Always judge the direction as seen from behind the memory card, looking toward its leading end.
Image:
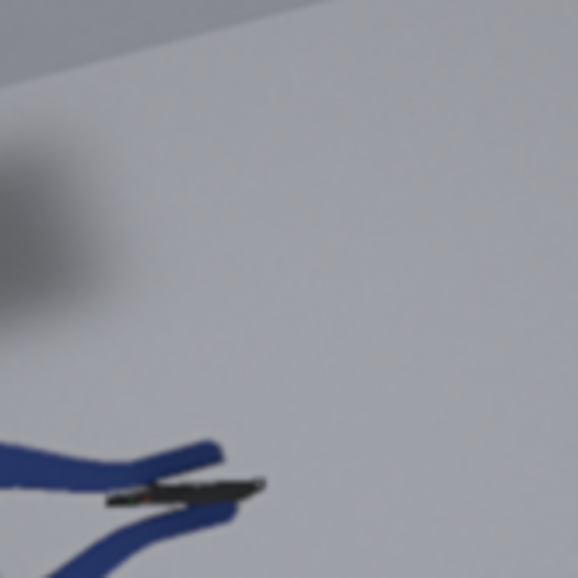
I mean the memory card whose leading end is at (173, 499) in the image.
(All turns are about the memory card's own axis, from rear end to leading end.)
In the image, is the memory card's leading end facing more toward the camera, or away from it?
Toward
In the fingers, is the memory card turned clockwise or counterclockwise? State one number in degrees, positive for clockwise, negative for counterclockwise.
-13
